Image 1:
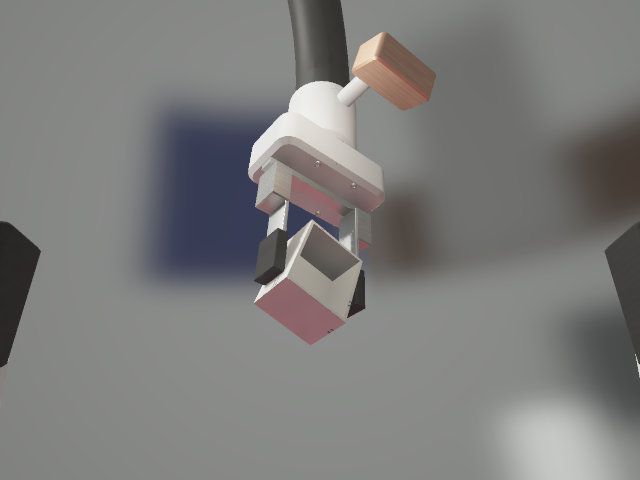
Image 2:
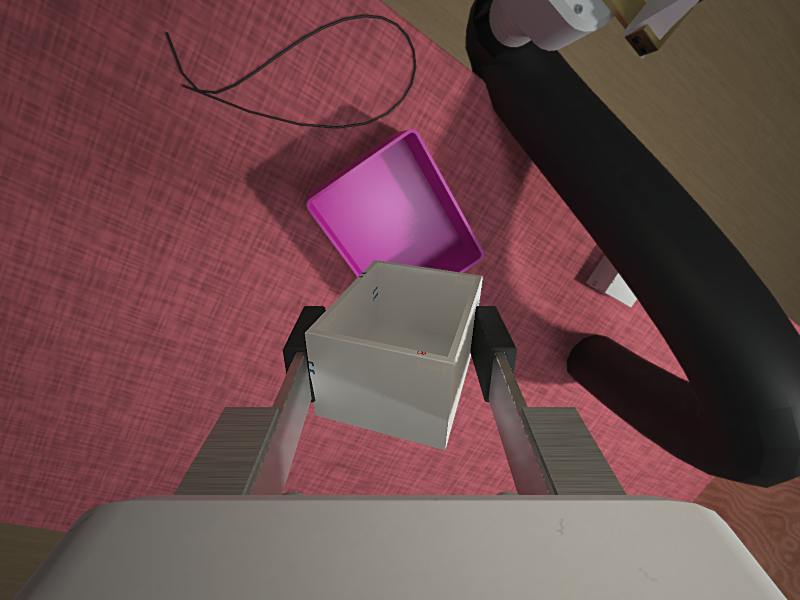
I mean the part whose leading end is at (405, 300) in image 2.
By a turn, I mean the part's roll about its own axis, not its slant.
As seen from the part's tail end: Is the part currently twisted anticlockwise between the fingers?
Yes
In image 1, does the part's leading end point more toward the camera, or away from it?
Toward
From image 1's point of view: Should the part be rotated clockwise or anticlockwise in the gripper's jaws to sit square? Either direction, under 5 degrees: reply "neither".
Anticlockwise
